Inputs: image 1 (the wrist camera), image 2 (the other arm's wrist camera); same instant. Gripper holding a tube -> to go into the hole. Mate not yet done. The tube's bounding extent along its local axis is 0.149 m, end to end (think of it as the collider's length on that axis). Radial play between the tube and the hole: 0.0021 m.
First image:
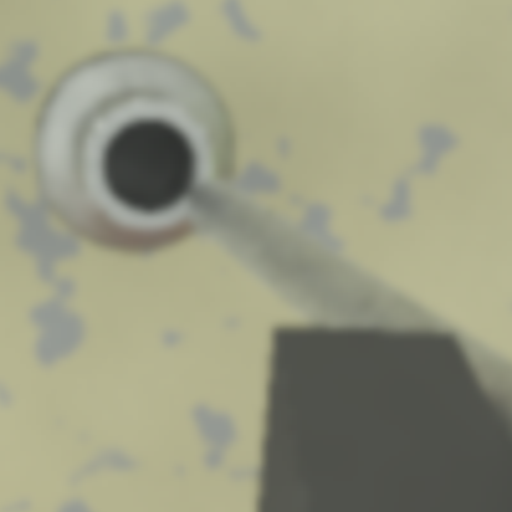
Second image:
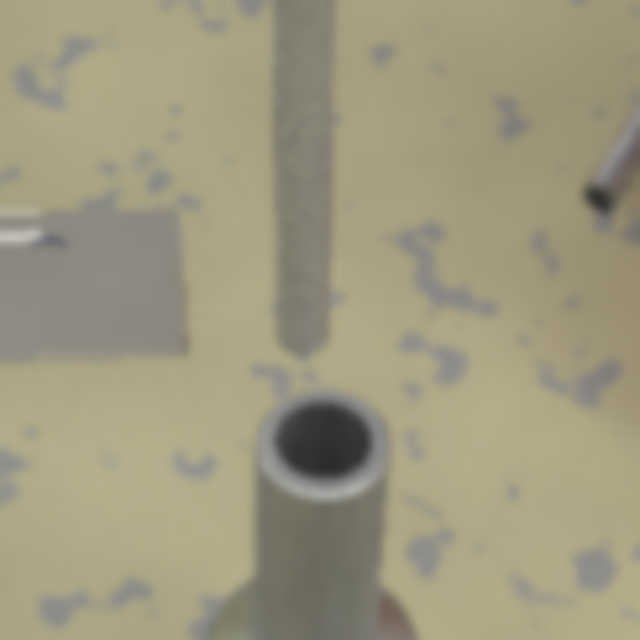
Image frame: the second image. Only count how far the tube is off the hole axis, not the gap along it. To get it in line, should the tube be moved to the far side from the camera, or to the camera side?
To the camera side, 6.3 mm.
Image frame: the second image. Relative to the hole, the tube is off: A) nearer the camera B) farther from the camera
B
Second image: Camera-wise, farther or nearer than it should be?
Farther
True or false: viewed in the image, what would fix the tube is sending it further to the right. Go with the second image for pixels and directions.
True
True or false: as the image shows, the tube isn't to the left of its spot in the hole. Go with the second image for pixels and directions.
False
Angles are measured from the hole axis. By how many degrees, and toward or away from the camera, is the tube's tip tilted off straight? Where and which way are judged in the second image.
3 degrees, toward the camera.
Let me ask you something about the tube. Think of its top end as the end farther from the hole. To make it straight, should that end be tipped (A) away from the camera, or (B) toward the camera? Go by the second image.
B
